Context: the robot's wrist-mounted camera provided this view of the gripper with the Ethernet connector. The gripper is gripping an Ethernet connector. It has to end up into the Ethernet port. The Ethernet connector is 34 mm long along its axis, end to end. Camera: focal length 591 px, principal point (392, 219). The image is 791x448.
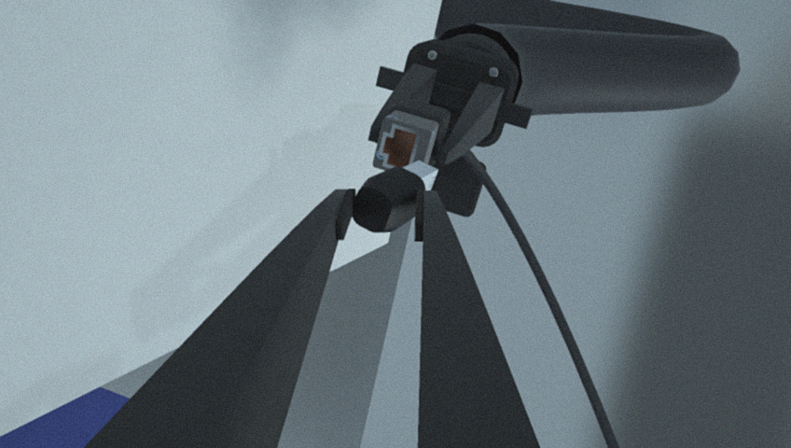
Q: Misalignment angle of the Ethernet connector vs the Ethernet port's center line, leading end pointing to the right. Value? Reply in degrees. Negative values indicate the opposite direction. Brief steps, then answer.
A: Leading end at (422, 182)
30 mm back along its center line: (378, 205)
If it were straight, that would be at (402, 213)
The difference has a component of 24.0 px to the left
At about 3.85 px/mm, that's 24.0 / 3.85 = 6.2 mm
Its tail end leans asin(6.2 / 30) = 12° that way, so its leading end points to the right
Answer: 12
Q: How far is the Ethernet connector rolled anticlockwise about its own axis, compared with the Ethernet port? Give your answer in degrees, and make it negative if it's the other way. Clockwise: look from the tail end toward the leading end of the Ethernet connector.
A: -5
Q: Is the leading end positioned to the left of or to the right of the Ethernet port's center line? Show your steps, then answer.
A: Leading end at (422, 182), Ethernet port at (401, 149)
Gap along the axis ≈ 14.7 mm
Pushed straight in, it lands at (430, 170)
Its miss has a component of 29.1 px to the right
Scale that way ≈ 3.06 px/mm
Offset = 29.1 / 3.06 = 9.5 mm
Answer: Right
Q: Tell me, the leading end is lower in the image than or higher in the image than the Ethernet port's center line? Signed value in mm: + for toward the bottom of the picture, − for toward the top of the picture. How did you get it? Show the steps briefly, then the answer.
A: Leading end at (422, 182), Ethernet port at (401, 149)
Gap along the axis ≈ 14.7 mm
Pushed straight in, it lands at (430, 170)
Its miss has a component of 19.2 px toward the bottom of the picture
Scale that way ≈ 3.03 px/mm
Offset = 19.2 / 3.03 = 6.3 mm
Answer: 6.3
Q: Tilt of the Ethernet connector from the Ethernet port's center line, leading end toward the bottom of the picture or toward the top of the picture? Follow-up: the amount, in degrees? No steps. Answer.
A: 3° down
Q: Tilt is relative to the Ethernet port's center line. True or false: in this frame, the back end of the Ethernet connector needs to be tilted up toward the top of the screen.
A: False
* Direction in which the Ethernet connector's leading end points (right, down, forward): [0.41, -0.26, 0.87]
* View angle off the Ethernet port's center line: 17°
